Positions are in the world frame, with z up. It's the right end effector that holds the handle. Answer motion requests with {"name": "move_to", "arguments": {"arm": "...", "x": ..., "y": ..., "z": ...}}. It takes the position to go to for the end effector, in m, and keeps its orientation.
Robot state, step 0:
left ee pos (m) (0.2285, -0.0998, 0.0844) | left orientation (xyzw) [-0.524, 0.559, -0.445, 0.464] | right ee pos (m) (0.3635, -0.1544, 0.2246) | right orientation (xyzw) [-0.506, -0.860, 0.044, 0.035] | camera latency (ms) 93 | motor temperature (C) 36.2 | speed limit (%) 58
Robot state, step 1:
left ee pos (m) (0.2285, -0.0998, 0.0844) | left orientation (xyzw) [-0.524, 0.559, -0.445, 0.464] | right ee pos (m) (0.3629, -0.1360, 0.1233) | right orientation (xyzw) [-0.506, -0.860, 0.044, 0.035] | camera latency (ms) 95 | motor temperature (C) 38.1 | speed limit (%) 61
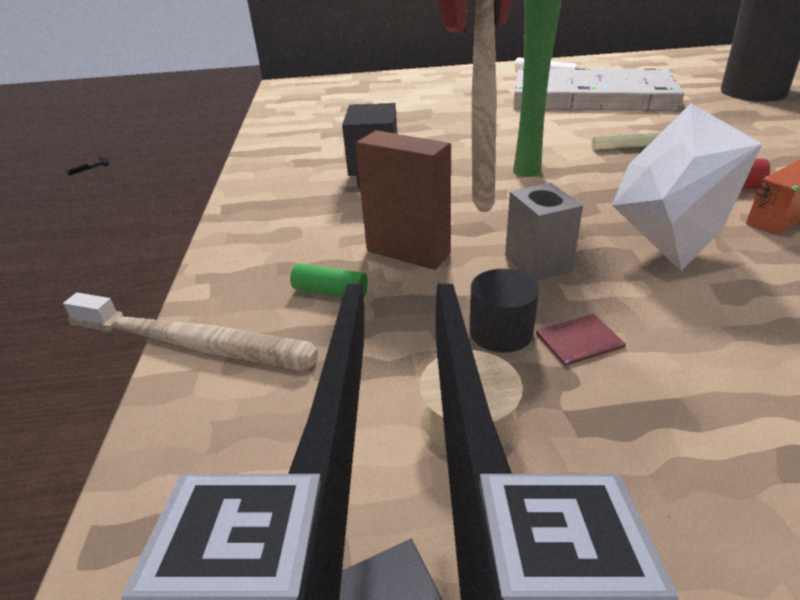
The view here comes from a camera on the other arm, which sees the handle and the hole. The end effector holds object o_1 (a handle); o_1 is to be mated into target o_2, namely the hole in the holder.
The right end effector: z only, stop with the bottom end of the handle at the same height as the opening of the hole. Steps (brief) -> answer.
Now at (0.3629, -0.1360, 0.1233)
Move by (0.0000, 0.0000, -0.0019)
x: 0.3629 + 0.0000 = 0.3629
y: -0.1360 + 0.0000 = -0.1360
z: 0.1233 - 0.0019 = 0.1214
Answer: {"name": "move_to", "arguments": {"arm": "right", "x": 0.3629, "y": -0.1360, "z": 0.1214}}
